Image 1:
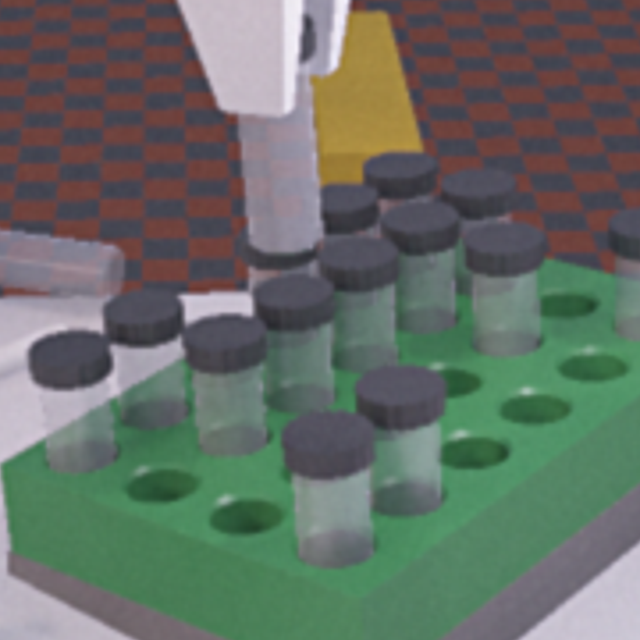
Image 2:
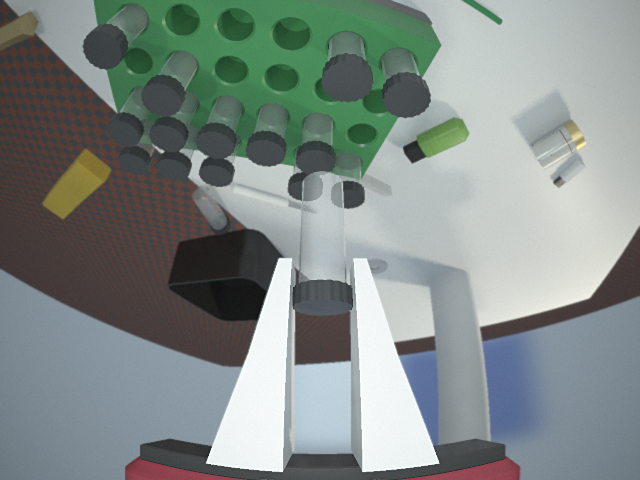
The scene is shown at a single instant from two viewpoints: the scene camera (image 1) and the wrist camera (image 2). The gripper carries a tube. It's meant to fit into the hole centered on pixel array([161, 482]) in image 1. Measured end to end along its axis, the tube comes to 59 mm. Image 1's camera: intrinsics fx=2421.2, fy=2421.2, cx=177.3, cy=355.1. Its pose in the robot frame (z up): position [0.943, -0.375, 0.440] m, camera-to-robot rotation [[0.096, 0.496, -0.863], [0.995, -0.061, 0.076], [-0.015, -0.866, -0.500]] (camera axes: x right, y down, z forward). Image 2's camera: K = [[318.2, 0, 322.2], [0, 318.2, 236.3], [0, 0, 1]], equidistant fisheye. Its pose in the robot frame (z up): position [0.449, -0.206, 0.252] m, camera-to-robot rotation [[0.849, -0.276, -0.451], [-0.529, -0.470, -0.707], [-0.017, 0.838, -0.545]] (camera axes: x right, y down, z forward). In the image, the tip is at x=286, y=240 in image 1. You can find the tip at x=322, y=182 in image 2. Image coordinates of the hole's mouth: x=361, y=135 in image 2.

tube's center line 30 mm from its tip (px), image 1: x=277, y=133
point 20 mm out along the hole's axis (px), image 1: x=154, y=417
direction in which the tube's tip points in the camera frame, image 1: [0.10, 0.87, 0.48]
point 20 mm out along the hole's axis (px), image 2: x=362, y=157
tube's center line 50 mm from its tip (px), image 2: x=322, y=285
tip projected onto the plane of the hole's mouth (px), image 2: x=327, y=97
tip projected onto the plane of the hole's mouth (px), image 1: x=302, y=459
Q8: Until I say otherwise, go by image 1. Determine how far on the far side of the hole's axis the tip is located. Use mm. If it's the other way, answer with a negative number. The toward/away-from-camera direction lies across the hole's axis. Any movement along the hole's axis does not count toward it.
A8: 5.9
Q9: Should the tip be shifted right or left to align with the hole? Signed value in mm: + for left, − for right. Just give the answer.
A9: 38.5
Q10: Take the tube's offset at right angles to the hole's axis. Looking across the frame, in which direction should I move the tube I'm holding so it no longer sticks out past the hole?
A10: To the left.
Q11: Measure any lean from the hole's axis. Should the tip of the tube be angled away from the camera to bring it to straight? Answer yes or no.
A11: no
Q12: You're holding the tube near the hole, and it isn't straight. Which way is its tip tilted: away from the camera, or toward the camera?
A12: away
